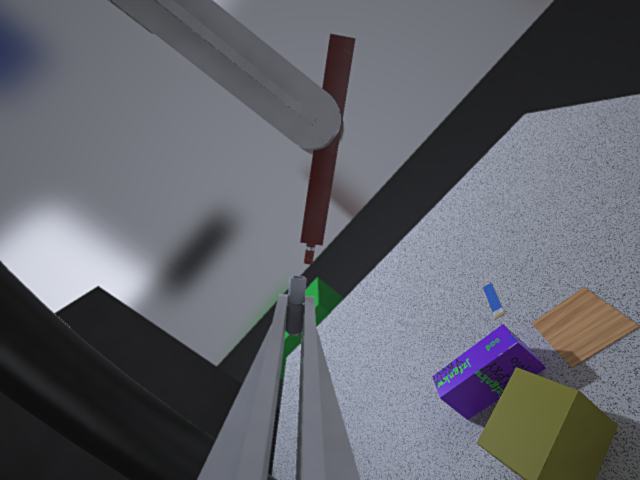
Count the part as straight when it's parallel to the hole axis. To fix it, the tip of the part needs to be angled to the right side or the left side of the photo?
It needs to be angled to the right side.
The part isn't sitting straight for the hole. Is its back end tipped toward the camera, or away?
Toward
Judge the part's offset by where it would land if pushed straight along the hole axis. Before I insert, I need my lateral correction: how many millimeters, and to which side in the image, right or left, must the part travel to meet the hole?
4 mm, left
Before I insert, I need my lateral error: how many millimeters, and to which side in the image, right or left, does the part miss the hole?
4 mm, right
